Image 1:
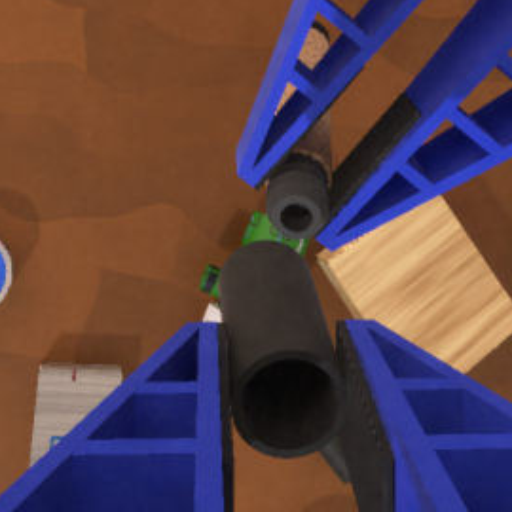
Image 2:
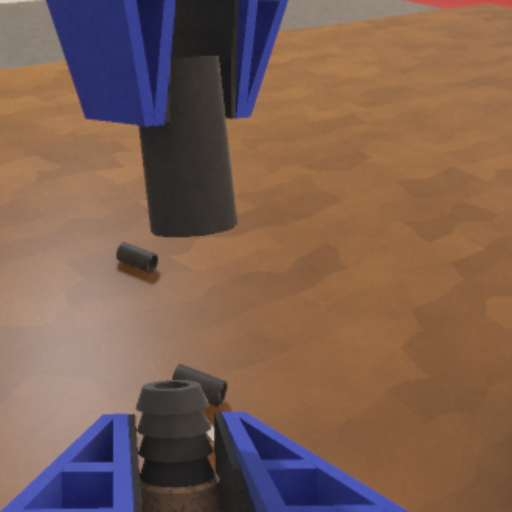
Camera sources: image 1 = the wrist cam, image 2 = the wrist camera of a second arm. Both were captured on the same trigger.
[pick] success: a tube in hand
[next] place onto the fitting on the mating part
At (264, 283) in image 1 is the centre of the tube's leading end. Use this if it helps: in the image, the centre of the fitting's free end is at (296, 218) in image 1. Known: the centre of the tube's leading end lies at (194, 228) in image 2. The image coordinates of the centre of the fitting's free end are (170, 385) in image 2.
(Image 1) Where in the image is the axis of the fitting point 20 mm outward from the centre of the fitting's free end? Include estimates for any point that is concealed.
(292, 286)

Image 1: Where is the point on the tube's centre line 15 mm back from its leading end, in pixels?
(276, 339)

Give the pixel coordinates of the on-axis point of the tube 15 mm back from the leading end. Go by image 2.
(184, 141)

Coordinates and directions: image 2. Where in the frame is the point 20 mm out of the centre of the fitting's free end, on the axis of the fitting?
(162, 260)

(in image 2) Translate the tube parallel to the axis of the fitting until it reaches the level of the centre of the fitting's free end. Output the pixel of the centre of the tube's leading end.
(206, 383)

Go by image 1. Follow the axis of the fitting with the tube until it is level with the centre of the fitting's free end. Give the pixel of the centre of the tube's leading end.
(273, 198)

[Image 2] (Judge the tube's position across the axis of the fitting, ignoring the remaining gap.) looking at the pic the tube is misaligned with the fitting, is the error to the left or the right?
to the right

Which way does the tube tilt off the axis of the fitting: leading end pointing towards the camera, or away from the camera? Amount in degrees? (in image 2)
12° away

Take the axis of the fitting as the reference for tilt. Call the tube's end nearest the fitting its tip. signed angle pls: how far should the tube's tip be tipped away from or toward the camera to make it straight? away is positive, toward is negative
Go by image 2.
-12°

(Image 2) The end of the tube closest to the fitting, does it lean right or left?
It leans right.

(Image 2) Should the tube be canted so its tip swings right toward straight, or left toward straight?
Left
